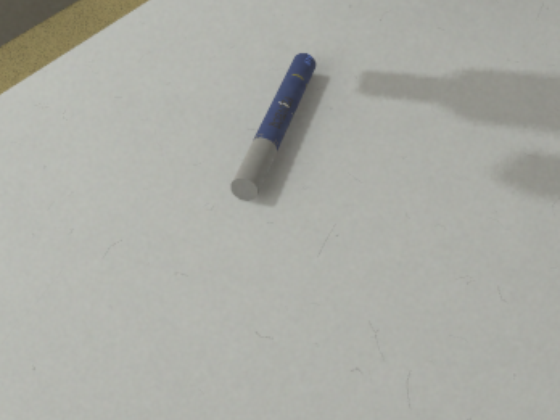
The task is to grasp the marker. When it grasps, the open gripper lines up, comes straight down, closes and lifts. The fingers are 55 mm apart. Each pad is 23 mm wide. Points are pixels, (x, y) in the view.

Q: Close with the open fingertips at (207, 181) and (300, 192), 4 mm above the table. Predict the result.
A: It's held firmly, and lifts cleanly.
